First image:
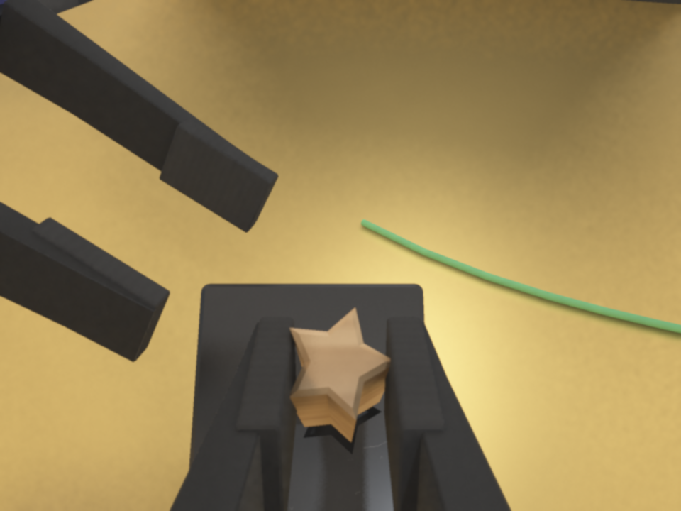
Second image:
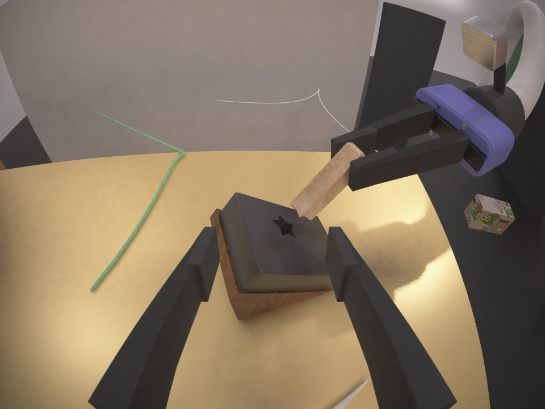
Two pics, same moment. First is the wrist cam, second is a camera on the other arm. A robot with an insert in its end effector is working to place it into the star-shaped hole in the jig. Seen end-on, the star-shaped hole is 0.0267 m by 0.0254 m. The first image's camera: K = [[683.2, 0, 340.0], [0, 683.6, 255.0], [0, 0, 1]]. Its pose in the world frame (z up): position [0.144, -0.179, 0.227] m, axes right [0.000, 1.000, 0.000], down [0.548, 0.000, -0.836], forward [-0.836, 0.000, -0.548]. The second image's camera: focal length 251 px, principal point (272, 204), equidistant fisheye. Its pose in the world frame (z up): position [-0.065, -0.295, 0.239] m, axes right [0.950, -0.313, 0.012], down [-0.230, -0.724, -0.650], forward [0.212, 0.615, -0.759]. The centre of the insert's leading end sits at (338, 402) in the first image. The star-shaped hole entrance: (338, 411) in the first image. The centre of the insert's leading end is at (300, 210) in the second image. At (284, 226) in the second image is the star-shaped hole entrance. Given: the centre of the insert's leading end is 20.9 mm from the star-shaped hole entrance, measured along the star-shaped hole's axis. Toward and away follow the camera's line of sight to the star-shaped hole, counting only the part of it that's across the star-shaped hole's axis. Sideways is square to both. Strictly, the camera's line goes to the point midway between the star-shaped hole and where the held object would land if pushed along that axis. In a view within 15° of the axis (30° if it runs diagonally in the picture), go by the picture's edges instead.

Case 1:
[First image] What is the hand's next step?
It's lined up and straight, so guide it straight in.
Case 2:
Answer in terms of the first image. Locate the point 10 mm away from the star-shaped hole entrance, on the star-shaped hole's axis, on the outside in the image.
(338, 408)
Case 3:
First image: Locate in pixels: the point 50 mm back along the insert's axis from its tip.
(337, 375)
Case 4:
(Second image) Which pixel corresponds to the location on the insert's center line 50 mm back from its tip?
(342, 167)
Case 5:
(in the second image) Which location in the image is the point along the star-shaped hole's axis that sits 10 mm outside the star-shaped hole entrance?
(292, 219)
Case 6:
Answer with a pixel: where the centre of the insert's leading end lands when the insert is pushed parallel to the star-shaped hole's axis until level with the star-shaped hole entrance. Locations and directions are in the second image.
(284, 226)
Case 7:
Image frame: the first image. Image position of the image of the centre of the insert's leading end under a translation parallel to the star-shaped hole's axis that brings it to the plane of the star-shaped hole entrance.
(338, 410)
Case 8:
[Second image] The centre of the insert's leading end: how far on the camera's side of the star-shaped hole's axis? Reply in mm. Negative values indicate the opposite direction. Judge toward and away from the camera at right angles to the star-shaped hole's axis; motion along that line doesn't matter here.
0
